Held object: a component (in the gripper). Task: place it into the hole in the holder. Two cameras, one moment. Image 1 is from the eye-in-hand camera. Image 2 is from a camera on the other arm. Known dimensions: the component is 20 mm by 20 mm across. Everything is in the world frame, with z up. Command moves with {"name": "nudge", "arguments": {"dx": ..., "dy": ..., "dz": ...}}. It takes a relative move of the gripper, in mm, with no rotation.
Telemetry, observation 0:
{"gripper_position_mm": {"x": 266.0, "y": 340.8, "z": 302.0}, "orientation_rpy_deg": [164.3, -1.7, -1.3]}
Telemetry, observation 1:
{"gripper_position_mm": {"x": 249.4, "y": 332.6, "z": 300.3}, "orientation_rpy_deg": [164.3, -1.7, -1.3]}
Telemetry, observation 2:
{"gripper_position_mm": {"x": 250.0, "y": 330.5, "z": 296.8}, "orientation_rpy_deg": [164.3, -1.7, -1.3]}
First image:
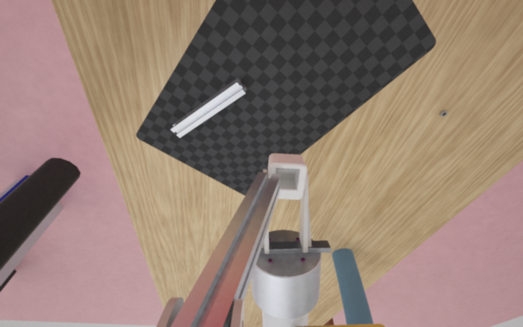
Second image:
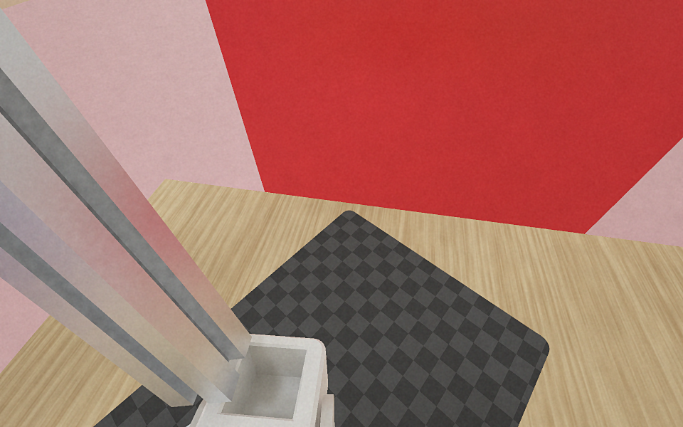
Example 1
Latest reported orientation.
[164.3, -1.7, -1.3]
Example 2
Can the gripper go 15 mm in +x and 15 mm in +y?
{"name": "nudge", "arguments": {"dx": 15.0, "dy": 15.0, "dz": 0.0}}
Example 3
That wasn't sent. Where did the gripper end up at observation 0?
{"x": 266.0, "y": 340.8, "z": 302.0}
